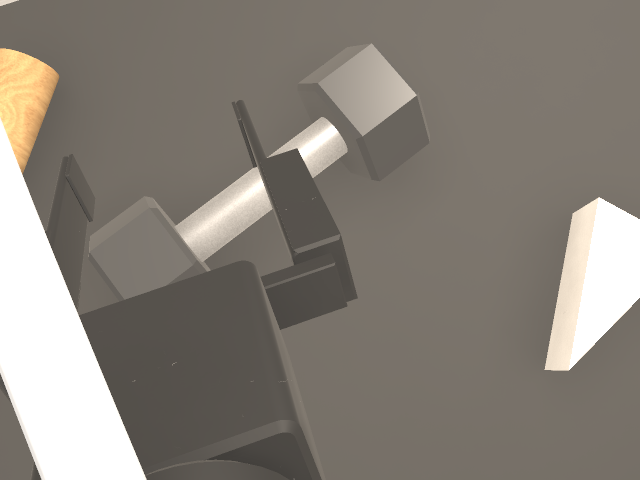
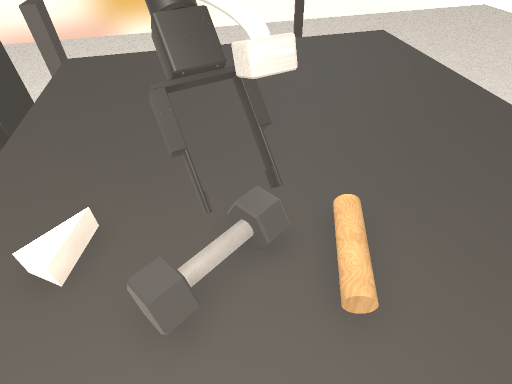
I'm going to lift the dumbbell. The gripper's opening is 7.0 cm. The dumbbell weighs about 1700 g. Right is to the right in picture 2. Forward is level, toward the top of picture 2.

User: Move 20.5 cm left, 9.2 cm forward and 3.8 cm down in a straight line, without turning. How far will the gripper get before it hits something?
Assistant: All the way
